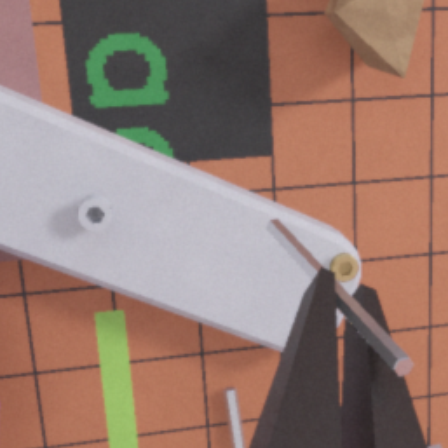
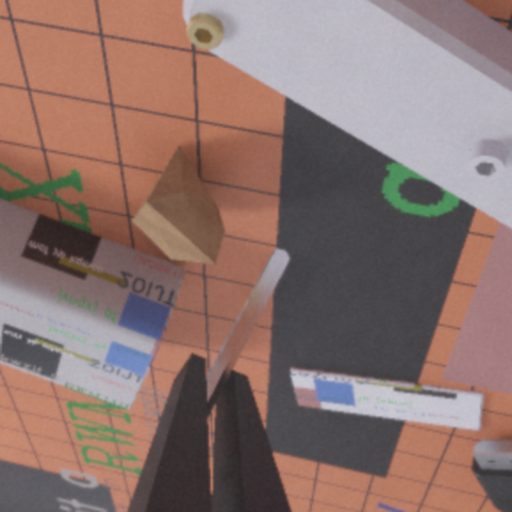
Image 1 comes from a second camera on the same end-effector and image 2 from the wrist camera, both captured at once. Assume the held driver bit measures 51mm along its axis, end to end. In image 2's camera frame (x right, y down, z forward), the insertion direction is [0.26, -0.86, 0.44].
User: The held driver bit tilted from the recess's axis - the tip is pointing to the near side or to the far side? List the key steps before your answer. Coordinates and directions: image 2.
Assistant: Tip at (281, 255)
20 mm back along its center line: (234, 344)
If it were straight, that would be at (251, 359)
The difference has a component of 9.0 px to the near side
At about 3.35 px/mm, that's 9.0 / 3.35 = 2.7 mm
Its back end leans asin(2.7 / 20) = 8° that way, so its tip points to the far side
=> Far side
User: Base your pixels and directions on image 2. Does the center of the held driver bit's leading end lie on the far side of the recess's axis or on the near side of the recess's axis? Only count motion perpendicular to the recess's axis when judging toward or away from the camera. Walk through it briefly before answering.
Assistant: Image 2: tip at (281, 255), recess at (485, 169)
Image 1: tip at (273, 226), recess at (95, 215)
Let g be the gap along the axis, d the offset away from image 2's camera, and s the offset to the right in image 2
s ≈ -29.2 mm
In image 2 it looks 17.0 mm out along the axis: 0.74 g + 0.67 d + 0.07 s = 17.0
In image 1 it looks 5.1 mm out along the axis: 0.23 g - 0.97 d - 0.04 s = 5.1
Solving: g = 24.2 mm, d = 1.7 mm
=> Far side
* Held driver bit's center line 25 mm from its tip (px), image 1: (328, 286)
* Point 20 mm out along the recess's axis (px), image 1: (98, 242)
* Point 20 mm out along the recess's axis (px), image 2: (468, 264)
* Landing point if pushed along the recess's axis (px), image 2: (313, 142)
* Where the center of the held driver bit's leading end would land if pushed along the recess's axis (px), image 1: (248, 195)
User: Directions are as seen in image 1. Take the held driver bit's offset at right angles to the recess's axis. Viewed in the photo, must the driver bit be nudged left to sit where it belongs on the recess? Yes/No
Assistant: Yes
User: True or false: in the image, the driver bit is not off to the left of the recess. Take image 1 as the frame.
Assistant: True
